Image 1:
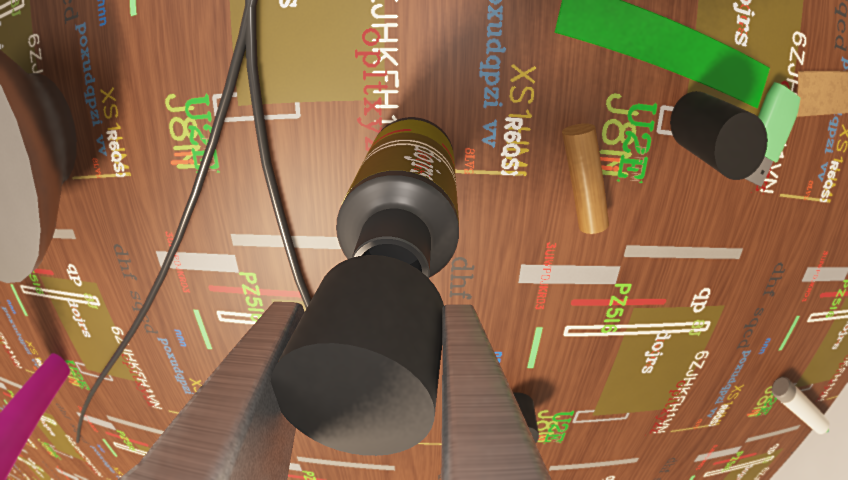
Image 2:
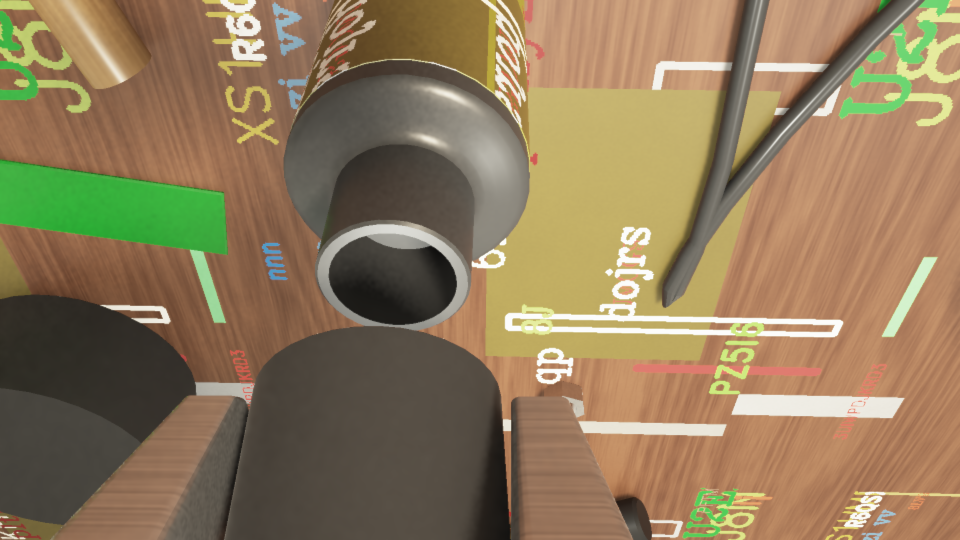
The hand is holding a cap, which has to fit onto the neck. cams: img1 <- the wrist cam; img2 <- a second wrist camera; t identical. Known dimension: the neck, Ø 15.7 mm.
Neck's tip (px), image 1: (389, 272)
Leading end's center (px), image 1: (379, 311)
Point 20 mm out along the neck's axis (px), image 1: (376, 342)
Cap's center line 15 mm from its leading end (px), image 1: (360, 373)
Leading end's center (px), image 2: (378, 402)
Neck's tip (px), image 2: (392, 281)
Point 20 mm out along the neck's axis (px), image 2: (368, 451)
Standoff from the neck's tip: 14 mm
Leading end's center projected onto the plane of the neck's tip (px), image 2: (394, 291)
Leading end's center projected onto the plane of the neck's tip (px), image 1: (388, 266)
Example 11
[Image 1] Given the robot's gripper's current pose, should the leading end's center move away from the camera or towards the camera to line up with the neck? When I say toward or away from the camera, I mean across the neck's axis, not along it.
Away
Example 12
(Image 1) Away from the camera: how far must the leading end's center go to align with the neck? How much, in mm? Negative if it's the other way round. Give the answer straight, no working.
1
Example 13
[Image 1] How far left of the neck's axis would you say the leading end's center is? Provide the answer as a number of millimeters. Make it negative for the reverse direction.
0
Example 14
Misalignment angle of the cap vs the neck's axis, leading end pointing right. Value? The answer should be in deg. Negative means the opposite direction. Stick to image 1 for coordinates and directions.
4
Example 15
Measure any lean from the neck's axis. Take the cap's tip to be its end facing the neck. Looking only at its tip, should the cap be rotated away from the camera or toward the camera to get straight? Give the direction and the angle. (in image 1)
Toward the camera, 2°
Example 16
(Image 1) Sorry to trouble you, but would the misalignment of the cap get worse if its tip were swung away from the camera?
Yes
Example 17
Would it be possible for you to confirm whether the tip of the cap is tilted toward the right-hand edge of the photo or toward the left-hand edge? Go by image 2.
It is tilted toward the left-hand edge.
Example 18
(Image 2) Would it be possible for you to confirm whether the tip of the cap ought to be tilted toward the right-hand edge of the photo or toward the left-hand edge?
It ought to be tilted toward the right-hand edge.
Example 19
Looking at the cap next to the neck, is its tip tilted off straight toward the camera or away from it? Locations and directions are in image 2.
Its tip is tilted off toward the camera.
